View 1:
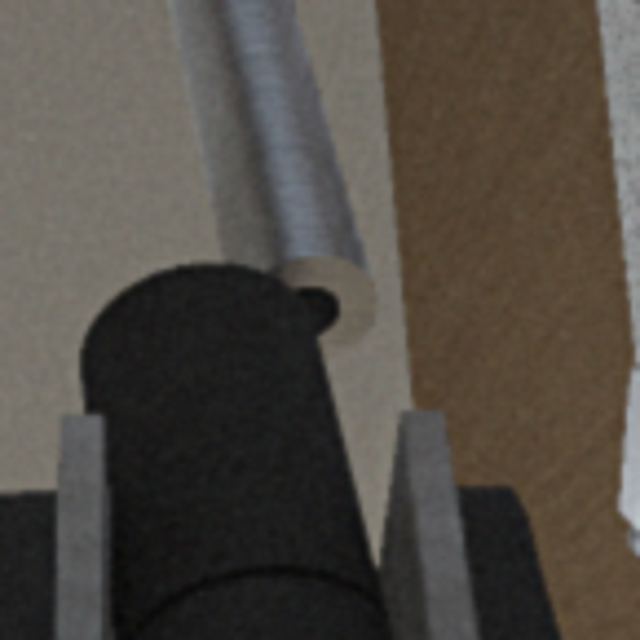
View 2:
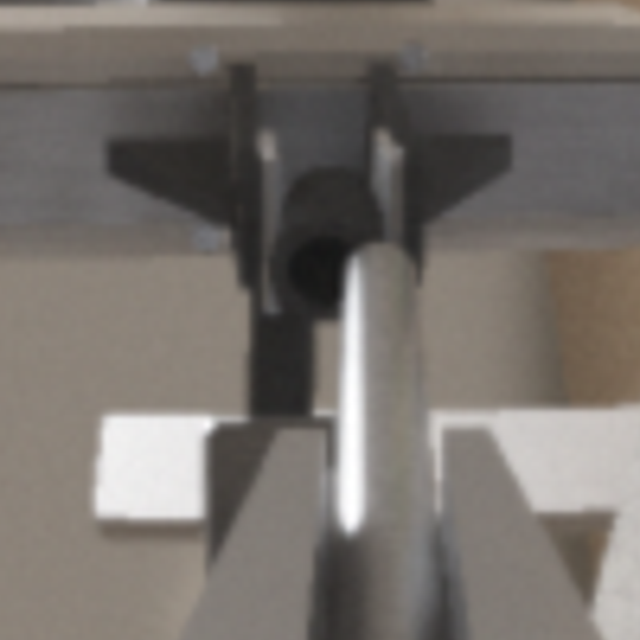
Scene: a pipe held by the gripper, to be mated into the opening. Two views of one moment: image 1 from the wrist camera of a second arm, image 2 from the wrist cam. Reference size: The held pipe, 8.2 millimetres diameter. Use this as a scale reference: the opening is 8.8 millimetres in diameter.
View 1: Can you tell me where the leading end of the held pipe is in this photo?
(306, 313)
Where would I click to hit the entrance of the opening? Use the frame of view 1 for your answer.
(198, 354)
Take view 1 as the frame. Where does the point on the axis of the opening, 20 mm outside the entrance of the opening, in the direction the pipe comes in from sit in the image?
(157, 136)
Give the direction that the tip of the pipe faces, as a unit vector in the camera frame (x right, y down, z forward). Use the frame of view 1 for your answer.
[0.12, 0.80, -0.59]
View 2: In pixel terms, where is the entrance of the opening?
(324, 270)
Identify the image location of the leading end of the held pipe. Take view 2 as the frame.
(380, 276)
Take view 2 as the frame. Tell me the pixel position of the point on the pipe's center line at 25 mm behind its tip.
(382, 350)
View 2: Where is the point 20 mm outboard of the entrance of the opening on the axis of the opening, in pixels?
(318, 326)
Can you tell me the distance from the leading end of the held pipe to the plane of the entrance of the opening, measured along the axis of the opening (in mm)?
3.0
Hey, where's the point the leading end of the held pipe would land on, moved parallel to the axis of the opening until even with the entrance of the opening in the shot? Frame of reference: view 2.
(380, 269)
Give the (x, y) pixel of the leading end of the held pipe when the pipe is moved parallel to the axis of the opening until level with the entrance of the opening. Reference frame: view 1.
(315, 348)
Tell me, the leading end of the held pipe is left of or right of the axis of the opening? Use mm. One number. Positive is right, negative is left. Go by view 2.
6.6
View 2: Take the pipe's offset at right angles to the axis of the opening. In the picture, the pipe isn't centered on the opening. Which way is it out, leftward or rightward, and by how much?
Rightward, 6.6 mm
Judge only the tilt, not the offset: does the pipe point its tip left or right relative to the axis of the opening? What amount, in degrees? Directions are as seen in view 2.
0°
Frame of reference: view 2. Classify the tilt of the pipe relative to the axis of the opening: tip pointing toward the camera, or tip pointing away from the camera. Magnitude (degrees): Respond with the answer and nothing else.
0°
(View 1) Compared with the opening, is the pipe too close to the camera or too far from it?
Too far
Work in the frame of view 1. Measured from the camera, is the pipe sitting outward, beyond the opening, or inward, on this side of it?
Outward
